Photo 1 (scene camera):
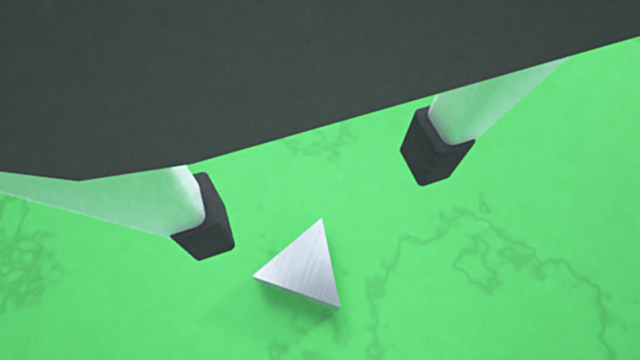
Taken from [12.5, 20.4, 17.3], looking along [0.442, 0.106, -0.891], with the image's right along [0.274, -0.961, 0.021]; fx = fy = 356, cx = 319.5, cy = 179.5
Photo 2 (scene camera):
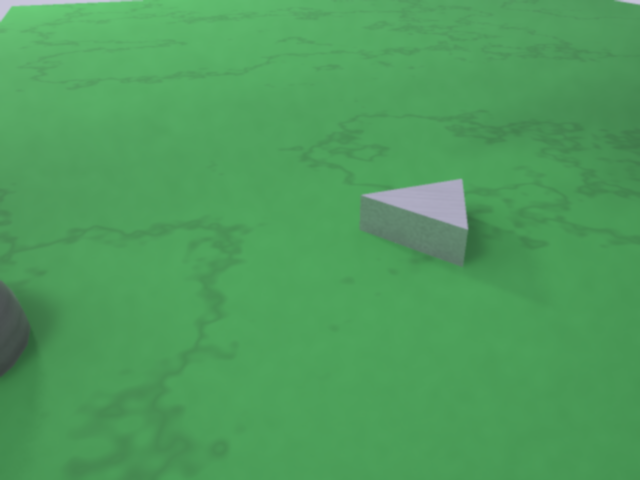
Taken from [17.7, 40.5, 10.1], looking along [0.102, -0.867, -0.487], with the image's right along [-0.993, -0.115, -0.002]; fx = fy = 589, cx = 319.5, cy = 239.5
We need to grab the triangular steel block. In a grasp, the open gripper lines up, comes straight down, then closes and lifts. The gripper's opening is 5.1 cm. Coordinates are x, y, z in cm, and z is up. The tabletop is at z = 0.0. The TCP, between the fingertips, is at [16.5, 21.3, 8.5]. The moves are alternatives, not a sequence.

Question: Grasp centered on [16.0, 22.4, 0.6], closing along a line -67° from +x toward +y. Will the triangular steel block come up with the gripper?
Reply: Yes

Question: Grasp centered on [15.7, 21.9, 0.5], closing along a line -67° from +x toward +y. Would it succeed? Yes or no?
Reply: Yes

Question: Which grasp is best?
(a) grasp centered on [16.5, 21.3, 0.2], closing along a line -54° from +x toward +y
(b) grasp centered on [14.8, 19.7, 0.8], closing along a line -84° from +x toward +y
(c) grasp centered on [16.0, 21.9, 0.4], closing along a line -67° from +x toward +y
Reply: (c)
